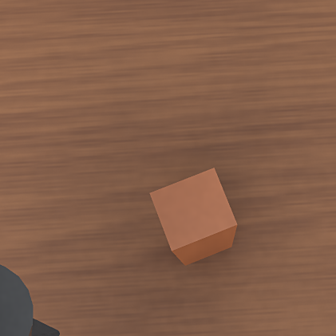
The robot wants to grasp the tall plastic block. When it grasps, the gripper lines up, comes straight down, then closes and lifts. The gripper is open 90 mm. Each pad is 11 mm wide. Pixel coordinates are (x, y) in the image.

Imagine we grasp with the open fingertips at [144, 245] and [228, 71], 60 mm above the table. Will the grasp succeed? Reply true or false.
false
